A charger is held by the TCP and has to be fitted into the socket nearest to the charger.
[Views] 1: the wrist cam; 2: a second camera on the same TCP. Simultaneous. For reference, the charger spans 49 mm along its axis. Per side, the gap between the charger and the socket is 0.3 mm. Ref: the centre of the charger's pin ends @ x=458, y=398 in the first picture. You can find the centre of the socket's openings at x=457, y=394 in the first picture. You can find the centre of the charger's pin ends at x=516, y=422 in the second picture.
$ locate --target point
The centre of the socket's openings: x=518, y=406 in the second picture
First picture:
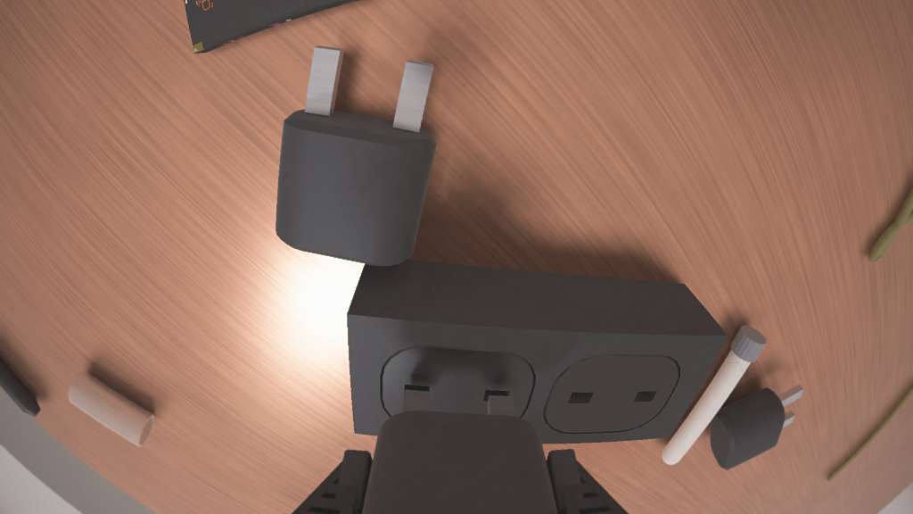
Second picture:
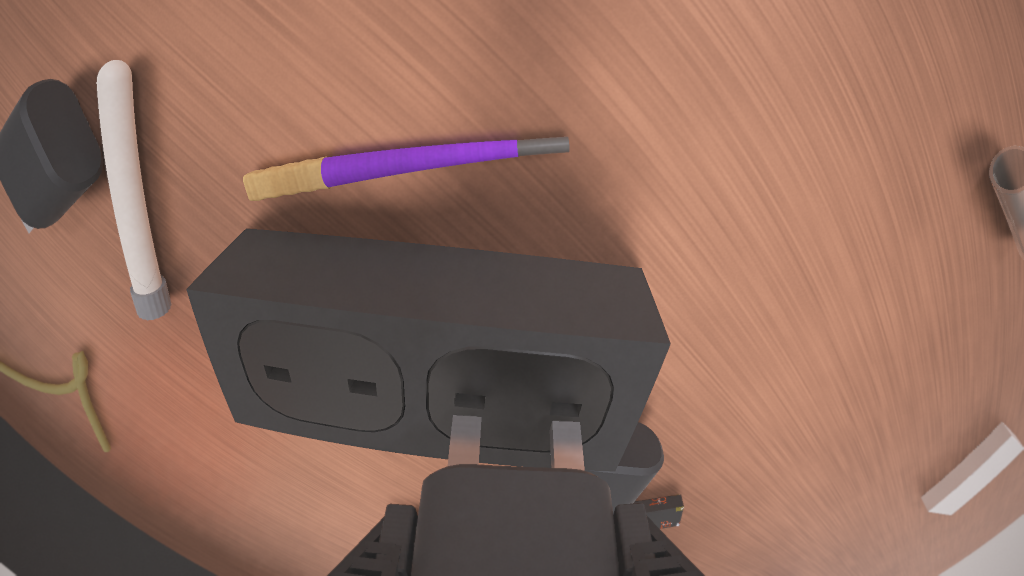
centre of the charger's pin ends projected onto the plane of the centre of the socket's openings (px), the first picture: x=458, y=389
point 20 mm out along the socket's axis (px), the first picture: x=458, y=452
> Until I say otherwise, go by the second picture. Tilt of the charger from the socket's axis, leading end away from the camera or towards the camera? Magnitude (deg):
towards, 6°
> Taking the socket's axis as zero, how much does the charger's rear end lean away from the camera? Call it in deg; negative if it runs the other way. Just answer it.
6
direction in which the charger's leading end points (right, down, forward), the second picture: [0.01, -0.63, 0.77]
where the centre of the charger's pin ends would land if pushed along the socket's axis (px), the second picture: x=516, y=411
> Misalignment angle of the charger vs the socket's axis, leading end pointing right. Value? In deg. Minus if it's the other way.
-1
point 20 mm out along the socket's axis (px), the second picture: x=516, y=479
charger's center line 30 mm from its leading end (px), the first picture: x=459, y=487
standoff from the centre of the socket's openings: 3 mm
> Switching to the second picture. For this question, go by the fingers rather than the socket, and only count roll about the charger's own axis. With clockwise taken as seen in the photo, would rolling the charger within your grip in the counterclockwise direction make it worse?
No
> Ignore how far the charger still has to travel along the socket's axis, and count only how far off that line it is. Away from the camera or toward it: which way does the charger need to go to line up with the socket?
toward
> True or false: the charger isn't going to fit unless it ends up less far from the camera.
True
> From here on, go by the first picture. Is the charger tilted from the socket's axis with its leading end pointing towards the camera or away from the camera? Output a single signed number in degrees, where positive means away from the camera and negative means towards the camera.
6
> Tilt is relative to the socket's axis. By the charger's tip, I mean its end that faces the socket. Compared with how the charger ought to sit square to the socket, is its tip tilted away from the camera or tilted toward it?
Away from the camera
